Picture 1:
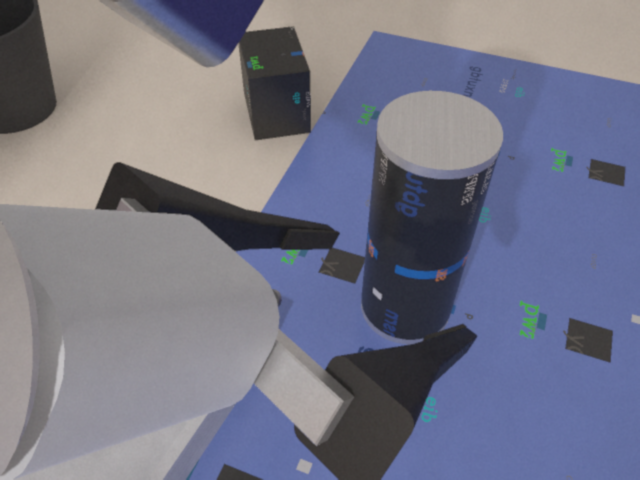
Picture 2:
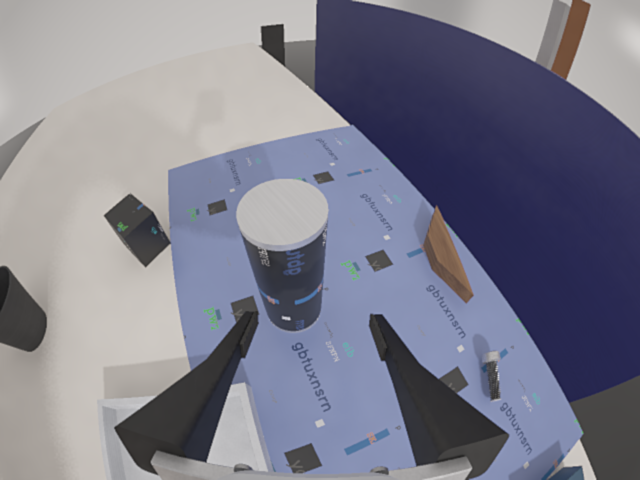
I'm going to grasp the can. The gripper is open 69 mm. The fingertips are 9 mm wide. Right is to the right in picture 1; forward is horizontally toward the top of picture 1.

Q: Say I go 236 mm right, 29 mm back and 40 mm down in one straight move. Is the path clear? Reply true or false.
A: false
